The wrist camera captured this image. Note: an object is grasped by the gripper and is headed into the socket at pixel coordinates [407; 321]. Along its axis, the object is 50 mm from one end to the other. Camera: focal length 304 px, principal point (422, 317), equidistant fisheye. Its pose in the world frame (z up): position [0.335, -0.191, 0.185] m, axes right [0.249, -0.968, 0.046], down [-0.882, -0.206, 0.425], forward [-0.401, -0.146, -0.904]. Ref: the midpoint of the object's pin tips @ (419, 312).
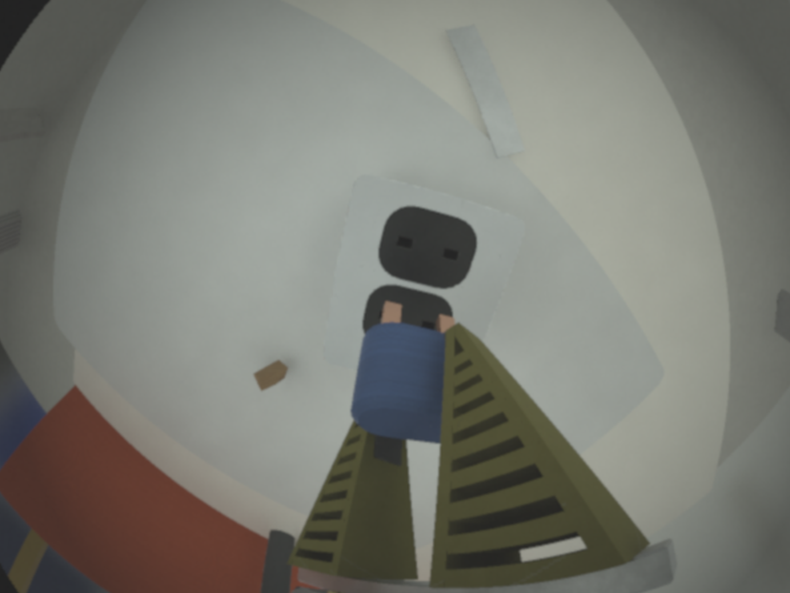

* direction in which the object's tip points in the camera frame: [0.00, -0.68, 0.73]
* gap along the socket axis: 27.4 mm
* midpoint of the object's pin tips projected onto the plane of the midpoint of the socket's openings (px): (417, 288)
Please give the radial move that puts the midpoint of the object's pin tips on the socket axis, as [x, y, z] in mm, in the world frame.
[-18.0, 0.6, 0.0]
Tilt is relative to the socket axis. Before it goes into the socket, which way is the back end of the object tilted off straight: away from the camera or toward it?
The back end is tilted 18° away from the camera.
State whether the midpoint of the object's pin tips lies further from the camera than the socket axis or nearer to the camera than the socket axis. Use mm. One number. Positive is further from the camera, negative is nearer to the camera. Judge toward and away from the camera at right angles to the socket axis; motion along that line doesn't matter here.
-17.1
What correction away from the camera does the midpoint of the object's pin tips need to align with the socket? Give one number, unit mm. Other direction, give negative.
17.1
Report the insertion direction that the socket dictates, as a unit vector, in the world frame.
[0.00, 0.00, -1.00]
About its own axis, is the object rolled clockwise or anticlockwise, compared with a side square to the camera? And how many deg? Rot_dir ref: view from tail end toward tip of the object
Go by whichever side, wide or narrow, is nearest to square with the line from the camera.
clockwise, 18°
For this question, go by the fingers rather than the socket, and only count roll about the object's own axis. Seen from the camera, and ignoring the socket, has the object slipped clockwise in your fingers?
No
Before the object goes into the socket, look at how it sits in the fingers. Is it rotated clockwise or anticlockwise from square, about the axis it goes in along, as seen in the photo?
It's rotated anticlockwise from square.
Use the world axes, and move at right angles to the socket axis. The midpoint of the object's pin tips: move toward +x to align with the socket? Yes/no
no
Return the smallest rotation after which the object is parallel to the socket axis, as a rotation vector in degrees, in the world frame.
[-2, 18, 0]
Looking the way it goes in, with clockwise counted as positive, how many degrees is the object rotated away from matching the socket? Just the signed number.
+3
